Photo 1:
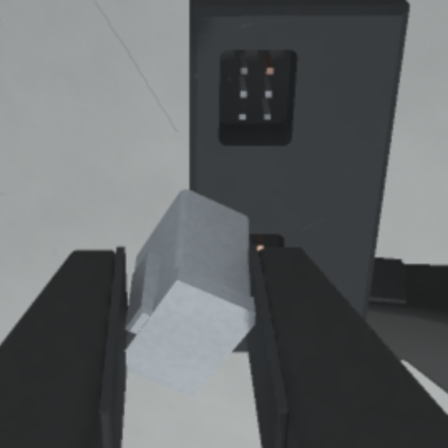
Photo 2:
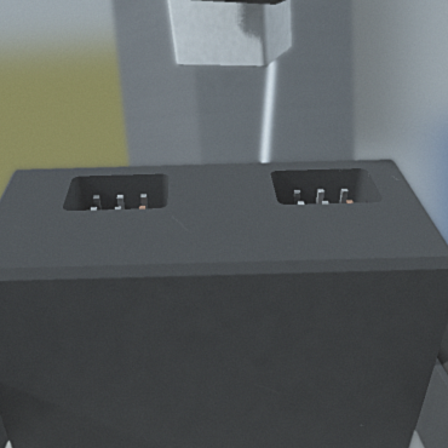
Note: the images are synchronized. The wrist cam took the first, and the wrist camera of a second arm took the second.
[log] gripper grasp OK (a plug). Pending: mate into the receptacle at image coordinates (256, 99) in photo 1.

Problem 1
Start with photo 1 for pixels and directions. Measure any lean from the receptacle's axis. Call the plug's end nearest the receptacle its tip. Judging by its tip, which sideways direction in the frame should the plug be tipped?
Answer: Left
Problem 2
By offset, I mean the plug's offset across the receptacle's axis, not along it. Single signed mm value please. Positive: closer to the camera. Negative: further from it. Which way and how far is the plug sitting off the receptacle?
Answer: -10
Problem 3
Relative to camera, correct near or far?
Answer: Near
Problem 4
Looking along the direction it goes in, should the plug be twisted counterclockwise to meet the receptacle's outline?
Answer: Yes.
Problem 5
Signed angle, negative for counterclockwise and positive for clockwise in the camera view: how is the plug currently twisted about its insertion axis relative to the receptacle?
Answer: 29°
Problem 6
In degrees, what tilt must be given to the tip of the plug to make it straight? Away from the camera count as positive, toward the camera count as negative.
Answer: +6°
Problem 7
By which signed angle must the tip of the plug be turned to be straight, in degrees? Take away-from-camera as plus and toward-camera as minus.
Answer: +6°
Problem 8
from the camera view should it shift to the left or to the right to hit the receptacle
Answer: to the right
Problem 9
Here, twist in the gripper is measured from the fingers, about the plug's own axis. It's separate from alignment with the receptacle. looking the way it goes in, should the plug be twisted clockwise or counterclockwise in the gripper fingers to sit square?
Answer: counterclockwise
